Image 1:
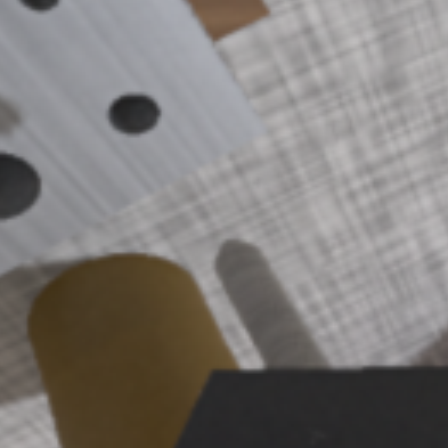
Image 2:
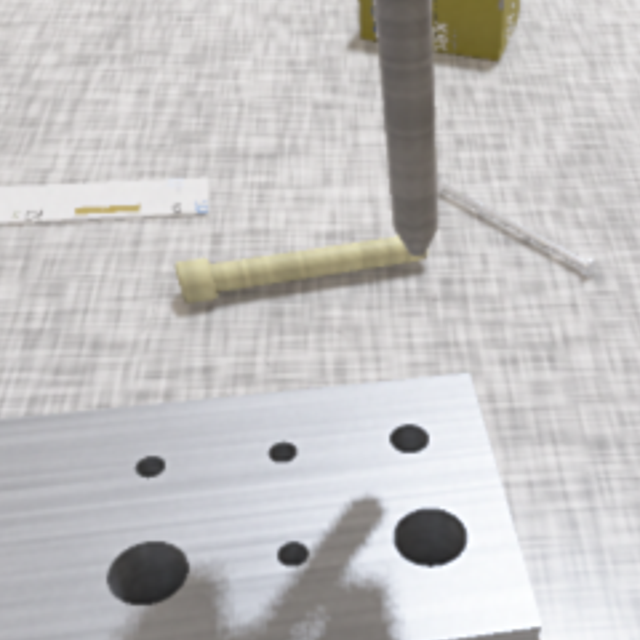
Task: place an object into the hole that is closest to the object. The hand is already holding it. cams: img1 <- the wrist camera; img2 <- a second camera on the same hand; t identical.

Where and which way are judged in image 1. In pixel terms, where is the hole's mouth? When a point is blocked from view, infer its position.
(134, 114)
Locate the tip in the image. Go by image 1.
(230, 246)
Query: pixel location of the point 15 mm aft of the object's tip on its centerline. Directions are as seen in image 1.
(278, 332)
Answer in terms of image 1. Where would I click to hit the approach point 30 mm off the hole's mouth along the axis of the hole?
(210, 268)
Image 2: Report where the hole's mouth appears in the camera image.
(409, 438)
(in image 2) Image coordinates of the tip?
(417, 250)
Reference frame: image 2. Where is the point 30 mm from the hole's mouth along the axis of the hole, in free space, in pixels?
(405, 237)
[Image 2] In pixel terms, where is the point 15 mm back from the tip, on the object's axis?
(408, 106)
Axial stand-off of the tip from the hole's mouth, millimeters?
26.7 mm
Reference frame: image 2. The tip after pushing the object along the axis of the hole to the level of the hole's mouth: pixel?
(418, 425)
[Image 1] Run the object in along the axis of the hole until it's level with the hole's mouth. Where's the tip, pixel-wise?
(161, 114)
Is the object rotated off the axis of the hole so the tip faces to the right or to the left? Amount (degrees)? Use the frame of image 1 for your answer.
1.2° left
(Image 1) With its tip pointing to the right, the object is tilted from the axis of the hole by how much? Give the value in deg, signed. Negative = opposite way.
-1.2
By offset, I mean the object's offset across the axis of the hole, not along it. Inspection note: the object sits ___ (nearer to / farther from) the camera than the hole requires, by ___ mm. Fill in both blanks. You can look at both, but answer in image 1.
Farther from, 1.2 mm
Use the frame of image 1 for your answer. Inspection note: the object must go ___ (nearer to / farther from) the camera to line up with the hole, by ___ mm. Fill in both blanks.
Nearer to, 1.2 mm
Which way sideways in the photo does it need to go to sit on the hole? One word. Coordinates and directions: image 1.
left
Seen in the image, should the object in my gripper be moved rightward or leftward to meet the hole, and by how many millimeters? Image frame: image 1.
Leftward, 2.6 mm
